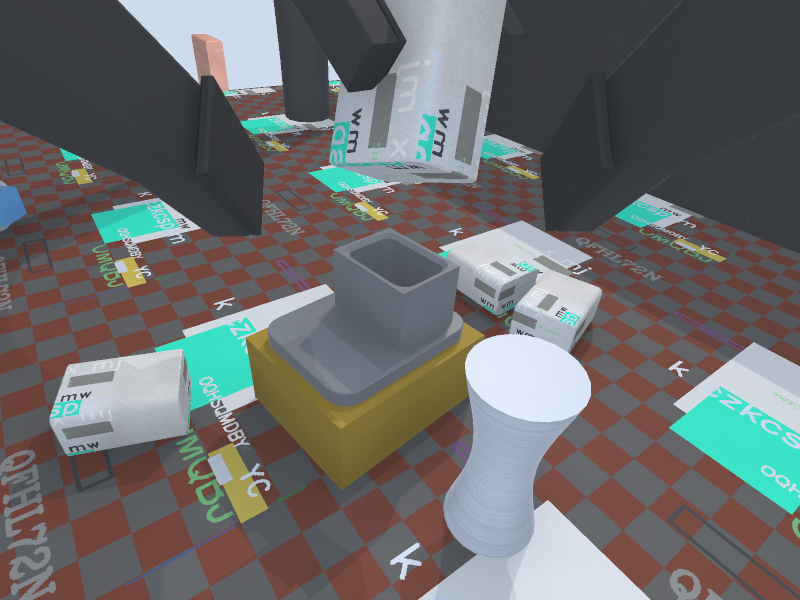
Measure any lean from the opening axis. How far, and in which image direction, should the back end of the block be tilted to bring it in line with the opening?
6° to the left
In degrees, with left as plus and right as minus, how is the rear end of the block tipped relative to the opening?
-6°
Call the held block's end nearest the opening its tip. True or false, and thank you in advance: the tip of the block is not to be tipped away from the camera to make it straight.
False
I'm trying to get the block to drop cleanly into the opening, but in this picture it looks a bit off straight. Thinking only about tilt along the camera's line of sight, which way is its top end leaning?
Away from the camera
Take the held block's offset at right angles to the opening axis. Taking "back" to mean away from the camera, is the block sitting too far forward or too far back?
too far forward
